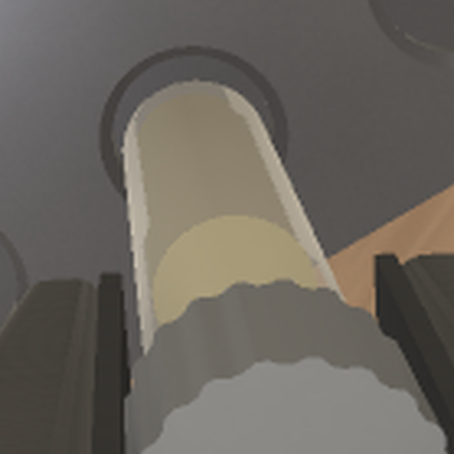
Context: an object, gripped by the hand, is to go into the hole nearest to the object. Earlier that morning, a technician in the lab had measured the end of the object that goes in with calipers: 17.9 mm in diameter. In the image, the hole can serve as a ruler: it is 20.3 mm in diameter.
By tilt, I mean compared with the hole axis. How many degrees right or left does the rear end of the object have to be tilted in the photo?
2° left.
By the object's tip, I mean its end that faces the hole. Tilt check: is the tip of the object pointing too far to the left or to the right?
left
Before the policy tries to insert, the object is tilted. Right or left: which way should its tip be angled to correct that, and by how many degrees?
Right, 2 degrees
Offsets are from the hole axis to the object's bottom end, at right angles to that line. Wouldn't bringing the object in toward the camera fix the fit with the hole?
Yes
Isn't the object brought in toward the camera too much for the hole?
No
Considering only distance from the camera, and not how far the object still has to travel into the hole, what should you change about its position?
Move it closer to the camera
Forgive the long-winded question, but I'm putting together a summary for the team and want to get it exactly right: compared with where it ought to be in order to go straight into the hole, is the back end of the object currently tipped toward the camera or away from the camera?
Away
